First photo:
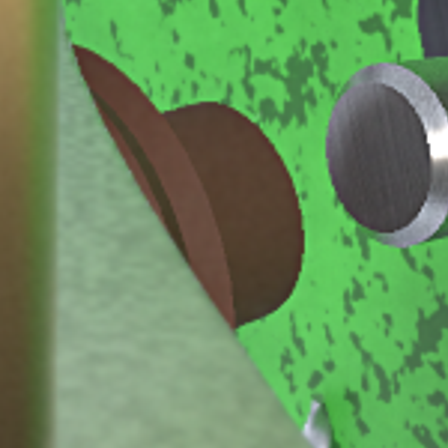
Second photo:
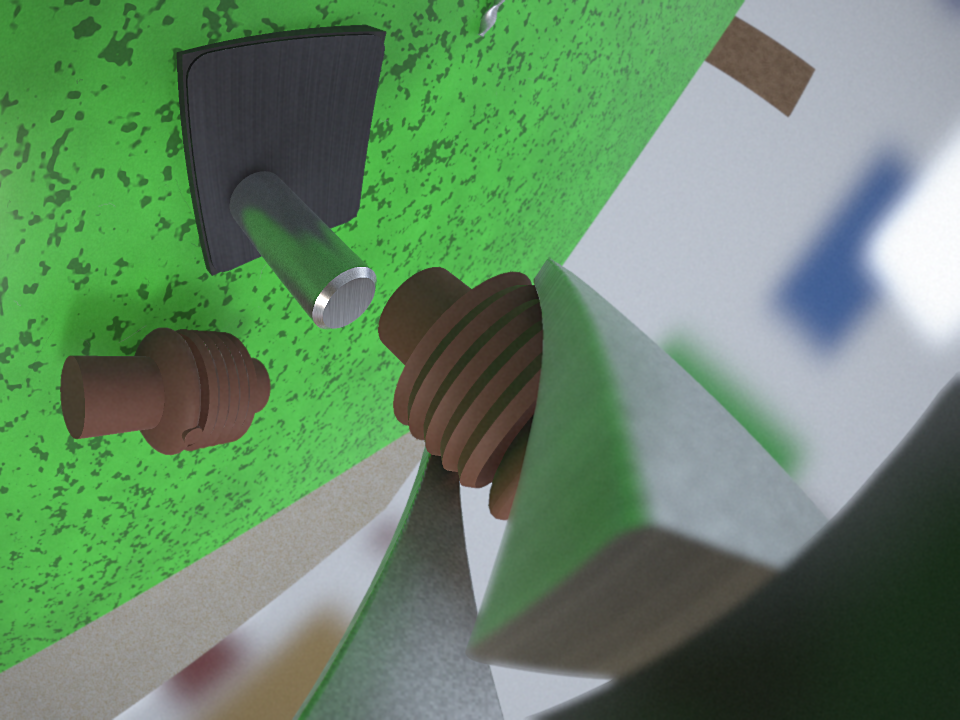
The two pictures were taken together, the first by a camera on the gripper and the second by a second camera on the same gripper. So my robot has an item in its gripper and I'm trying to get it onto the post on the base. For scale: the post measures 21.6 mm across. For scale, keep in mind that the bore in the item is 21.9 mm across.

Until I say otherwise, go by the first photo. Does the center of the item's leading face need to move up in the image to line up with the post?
yes
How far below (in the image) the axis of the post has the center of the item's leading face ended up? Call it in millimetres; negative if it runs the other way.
3
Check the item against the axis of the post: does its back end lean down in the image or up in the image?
down
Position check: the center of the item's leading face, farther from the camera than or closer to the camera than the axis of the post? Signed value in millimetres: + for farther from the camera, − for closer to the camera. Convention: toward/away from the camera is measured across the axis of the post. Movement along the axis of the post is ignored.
12
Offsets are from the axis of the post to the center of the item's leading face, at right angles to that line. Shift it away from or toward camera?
Toward
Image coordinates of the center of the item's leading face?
(227, 210)
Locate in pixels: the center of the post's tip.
(376, 157)
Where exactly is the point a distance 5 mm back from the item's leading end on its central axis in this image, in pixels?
(194, 221)
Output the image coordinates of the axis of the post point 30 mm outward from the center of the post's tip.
(165, 194)
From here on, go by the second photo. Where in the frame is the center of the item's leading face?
(416, 308)
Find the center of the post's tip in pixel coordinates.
(349, 303)
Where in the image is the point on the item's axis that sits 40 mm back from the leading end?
(528, 405)
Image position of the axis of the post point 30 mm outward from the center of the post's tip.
(420, 379)
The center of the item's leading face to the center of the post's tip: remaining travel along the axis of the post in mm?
13 mm
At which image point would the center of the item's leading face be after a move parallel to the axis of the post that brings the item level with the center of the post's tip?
(386, 278)
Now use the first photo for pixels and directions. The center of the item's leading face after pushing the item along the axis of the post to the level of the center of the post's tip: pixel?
(312, 194)
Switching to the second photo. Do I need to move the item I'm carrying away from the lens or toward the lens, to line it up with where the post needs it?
I need to move it toward the lens.
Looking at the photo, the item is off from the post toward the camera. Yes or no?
No
